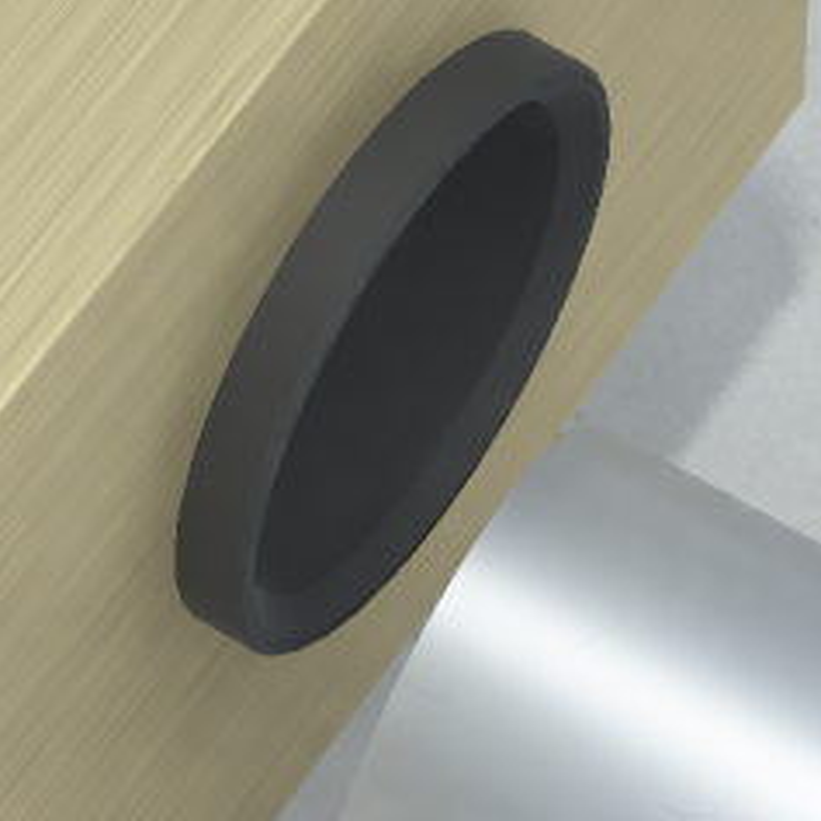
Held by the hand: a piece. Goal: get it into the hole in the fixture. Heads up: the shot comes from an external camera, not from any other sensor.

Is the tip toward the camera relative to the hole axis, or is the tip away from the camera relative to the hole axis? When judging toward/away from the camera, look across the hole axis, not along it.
away
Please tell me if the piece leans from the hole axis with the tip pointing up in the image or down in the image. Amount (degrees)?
down, 1°
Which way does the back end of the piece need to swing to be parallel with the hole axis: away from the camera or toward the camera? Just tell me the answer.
toward
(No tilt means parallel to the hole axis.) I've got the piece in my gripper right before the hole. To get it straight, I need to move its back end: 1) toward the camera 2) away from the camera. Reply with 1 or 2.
1
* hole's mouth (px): (432,363)
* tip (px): (468,653)
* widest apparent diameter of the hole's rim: 563 px
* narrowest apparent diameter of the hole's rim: 165 px
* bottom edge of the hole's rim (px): (291,608)
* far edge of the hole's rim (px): (498,407)
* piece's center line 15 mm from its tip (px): (692,777)
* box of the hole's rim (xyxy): [272, 114, 584, 609]
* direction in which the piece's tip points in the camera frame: [-0.87, -0.45, 0.22]
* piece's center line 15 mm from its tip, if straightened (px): (686,781)
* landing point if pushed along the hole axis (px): (385,605)
